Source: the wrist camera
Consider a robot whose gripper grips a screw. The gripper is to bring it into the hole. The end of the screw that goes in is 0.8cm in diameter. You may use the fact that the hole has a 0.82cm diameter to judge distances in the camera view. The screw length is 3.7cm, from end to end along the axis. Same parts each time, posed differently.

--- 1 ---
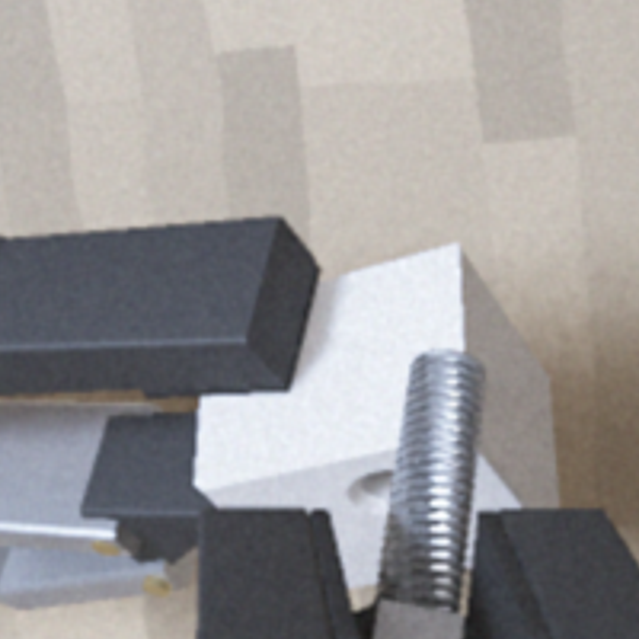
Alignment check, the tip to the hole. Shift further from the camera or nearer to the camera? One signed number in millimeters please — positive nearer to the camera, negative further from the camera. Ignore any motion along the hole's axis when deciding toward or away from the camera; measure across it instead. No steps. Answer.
-26
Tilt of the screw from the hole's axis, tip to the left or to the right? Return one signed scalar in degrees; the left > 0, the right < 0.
-8
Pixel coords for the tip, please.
(448, 369)
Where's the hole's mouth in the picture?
(395, 493)
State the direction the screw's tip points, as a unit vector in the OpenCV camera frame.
[0.22, -0.81, 0.55]

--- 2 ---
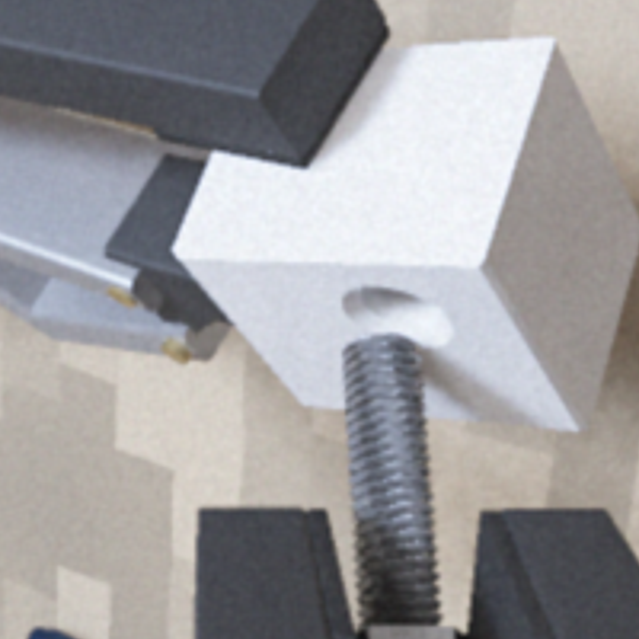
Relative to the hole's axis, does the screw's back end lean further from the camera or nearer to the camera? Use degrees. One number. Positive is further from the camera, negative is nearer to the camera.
-1
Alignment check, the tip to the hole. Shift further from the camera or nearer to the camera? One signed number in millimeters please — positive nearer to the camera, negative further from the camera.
4
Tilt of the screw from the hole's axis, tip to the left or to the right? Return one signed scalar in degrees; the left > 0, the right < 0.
21
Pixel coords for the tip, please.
(380, 347)
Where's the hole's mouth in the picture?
(396, 317)
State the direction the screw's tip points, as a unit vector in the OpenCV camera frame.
[0.01, -0.90, 0.43]

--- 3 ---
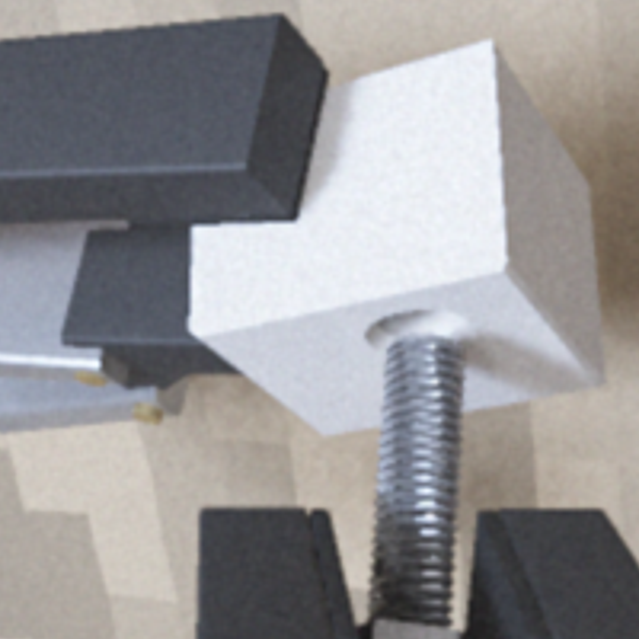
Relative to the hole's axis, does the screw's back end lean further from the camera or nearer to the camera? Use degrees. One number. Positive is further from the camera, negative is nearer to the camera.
-1
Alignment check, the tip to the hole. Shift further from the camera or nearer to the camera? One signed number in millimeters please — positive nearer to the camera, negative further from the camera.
-2
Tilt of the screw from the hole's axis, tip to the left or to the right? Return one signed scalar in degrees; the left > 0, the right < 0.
-5
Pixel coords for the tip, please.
(426, 350)
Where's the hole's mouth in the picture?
(419, 334)
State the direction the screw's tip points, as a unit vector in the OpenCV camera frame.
[0.14, -0.89, 0.42]

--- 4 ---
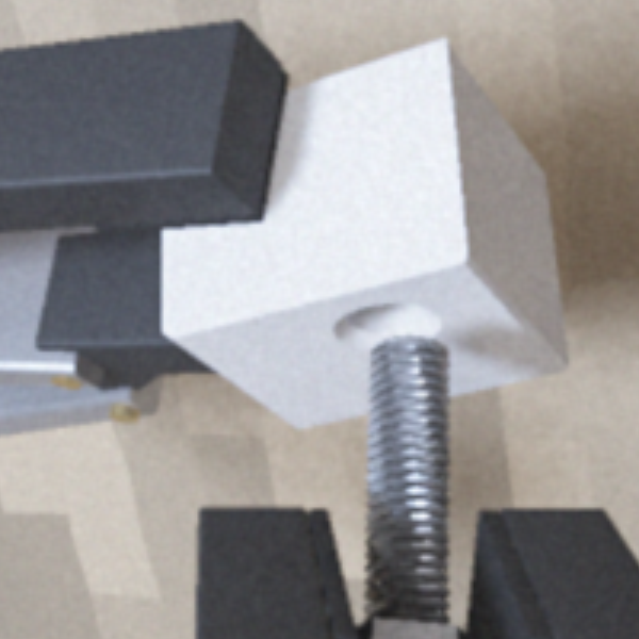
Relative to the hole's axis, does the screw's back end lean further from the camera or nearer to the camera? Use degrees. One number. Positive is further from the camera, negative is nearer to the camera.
-3
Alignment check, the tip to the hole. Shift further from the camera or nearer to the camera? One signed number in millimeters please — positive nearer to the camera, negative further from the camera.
-5
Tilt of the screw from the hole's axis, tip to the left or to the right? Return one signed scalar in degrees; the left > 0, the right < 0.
-5
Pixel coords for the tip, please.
(409, 351)
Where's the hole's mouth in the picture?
(386, 327)
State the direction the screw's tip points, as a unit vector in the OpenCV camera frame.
[0.09, -0.89, 0.45]

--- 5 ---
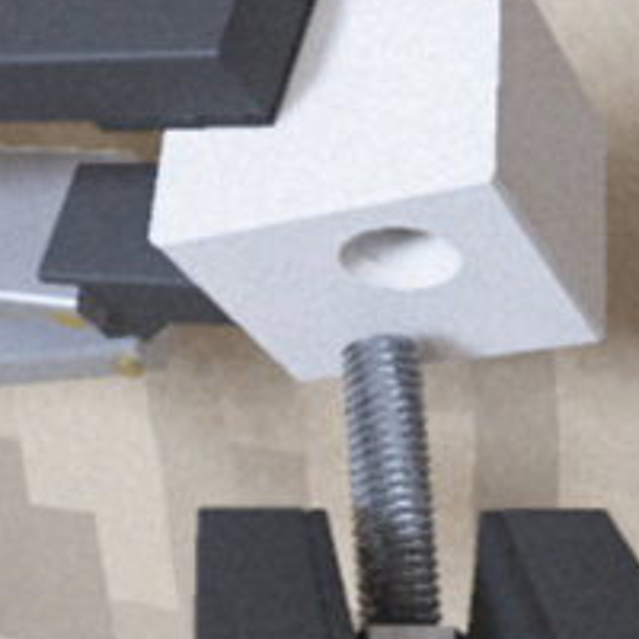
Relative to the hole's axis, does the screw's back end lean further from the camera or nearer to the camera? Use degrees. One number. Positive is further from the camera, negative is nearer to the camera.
2
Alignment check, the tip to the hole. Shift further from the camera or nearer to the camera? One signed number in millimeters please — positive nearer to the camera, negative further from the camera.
14
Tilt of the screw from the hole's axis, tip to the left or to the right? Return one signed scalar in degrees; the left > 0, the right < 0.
7
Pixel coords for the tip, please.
(380, 347)
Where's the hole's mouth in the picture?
(399, 258)
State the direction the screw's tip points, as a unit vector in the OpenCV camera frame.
[0.01, -0.90, 0.43]

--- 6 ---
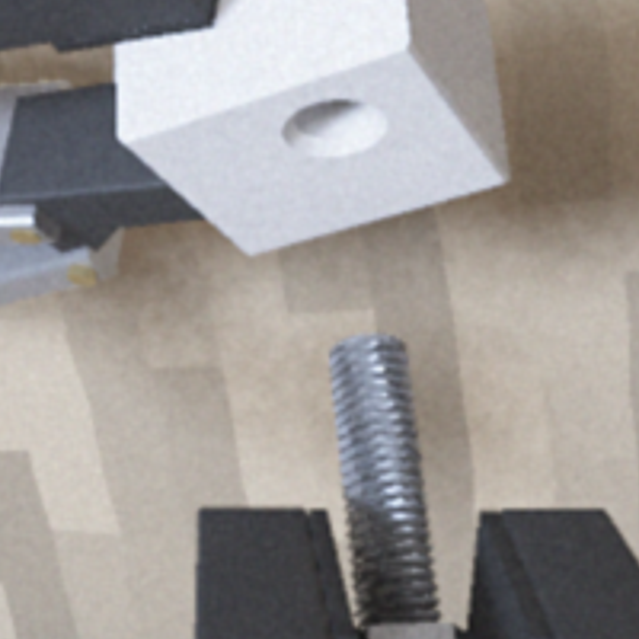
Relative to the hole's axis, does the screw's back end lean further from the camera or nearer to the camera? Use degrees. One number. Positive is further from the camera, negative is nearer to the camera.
0
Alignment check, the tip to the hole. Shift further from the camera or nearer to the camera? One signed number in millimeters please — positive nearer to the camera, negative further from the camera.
-1
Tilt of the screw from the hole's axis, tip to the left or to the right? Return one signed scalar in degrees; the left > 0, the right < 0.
1
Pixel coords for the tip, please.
(367, 349)
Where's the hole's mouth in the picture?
(333, 128)
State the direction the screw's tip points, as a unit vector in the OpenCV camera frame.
[-0.03, -0.90, 0.44]

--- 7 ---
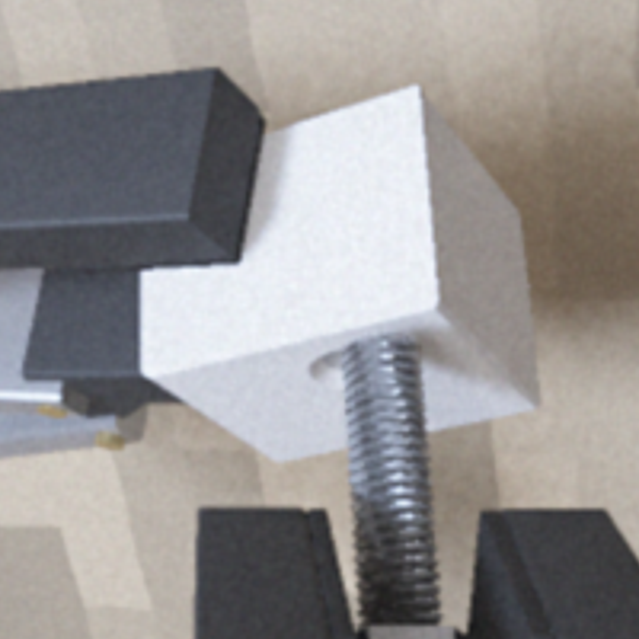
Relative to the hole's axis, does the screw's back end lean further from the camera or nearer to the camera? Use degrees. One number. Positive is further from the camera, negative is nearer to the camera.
0
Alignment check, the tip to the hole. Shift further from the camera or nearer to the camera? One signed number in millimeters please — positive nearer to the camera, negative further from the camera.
-10
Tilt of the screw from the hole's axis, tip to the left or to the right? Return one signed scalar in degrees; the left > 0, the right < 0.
0
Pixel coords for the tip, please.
(380, 347)
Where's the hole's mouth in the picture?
(361, 368)
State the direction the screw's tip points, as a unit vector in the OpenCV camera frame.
[0.01, -0.90, 0.43]
